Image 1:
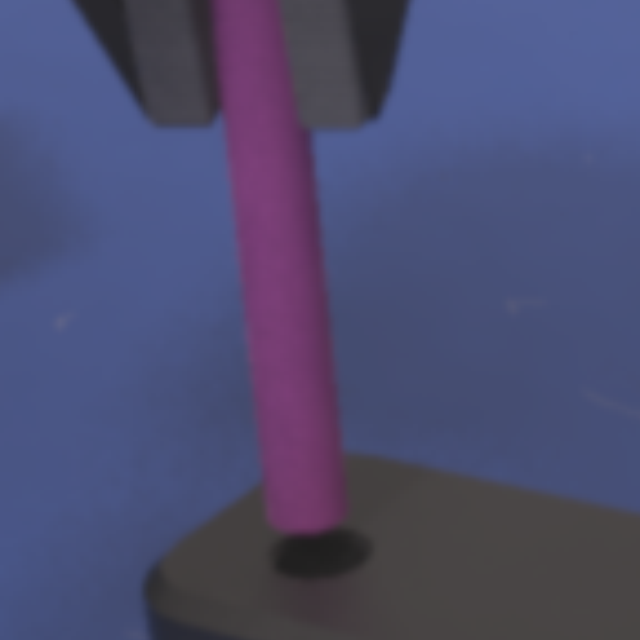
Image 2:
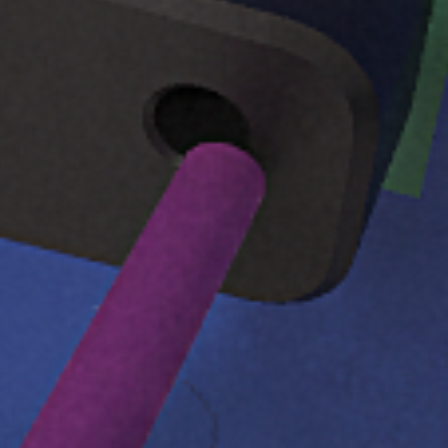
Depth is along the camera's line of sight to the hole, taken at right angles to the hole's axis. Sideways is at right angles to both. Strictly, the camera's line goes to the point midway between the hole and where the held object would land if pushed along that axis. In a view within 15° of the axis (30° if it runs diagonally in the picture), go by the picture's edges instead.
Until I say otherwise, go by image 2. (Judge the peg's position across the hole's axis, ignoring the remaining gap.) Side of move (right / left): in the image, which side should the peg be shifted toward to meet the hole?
Left
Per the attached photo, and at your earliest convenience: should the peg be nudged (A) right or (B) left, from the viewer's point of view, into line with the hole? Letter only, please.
B
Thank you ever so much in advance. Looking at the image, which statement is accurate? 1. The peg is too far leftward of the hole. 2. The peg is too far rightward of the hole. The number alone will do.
2
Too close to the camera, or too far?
Too far.
